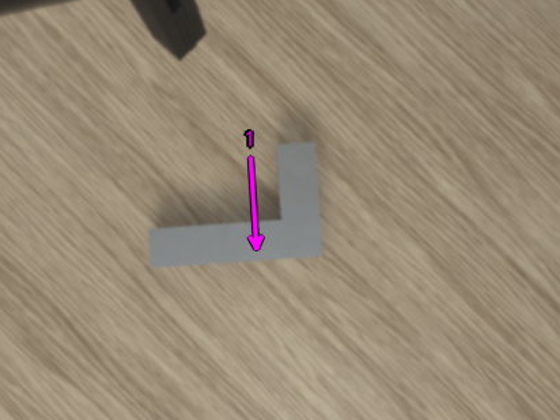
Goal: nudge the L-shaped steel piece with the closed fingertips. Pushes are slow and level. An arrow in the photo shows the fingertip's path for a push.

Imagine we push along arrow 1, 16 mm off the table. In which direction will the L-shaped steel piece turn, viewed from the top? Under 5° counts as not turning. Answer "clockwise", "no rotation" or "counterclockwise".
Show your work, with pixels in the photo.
The push goes from (250, 157) to (256, 248).
In the photo, it goes mostly down.
The center of mass is at (255, 223).
The push's line passes through the center of mass.
Pushing down, through the center of mass, slides it with almost no turn.
Answer: no rotation
